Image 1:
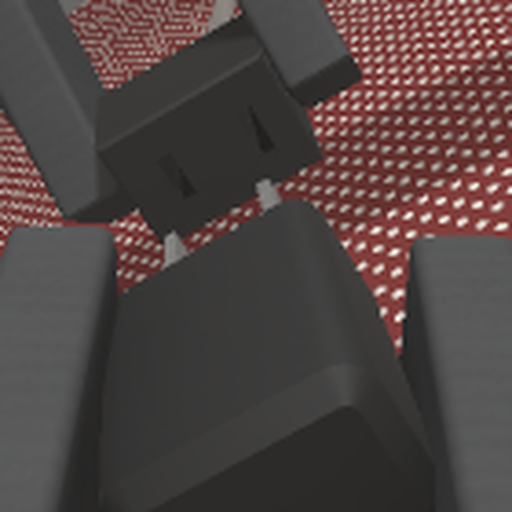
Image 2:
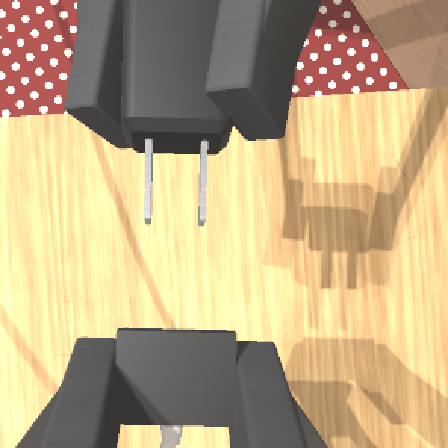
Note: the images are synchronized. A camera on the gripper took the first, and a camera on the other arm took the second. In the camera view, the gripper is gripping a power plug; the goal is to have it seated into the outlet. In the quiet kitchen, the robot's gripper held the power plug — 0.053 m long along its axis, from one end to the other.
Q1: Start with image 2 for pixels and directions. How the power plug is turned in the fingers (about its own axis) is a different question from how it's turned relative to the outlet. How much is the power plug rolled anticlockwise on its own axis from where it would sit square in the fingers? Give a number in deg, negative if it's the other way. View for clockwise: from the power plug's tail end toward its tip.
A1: 31
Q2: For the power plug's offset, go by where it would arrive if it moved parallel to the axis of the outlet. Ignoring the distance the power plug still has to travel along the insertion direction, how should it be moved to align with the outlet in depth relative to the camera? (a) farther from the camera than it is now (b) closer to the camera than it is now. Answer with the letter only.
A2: a
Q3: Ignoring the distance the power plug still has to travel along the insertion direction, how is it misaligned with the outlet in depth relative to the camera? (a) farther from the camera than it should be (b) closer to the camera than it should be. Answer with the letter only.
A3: b
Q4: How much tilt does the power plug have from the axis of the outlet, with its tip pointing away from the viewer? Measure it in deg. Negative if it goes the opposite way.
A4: 0
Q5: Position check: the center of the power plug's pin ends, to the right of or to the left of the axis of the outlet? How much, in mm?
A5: left, 0.3 mm
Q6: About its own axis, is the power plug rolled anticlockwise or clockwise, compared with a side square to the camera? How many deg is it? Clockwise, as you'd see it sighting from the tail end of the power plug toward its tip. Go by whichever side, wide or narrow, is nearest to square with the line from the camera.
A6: 0°
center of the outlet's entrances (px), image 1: (216, 154)
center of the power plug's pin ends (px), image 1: (228, 227)
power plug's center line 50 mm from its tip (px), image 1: (275, 497)
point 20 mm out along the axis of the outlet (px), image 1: (226, 216)
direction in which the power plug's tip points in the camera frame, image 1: [-0.12, -0.41, 0.90]
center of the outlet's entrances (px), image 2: (173, 329)
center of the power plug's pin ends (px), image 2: (174, 223)
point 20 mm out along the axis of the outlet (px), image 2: (175, 244)
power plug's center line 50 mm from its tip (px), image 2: (179, 8)
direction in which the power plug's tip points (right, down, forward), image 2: [-0.02, 1.00, 0.00]
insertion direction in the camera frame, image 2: [-0.02, 1.00, 0.00]
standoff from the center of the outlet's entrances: 24.8 mm
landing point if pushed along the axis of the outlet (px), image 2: (172, 329)
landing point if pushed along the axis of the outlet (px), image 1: (215, 148)
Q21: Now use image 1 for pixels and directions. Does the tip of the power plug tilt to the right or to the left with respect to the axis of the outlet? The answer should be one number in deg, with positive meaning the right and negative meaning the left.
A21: 0
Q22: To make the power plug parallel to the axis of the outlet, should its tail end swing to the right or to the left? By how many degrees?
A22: 0°
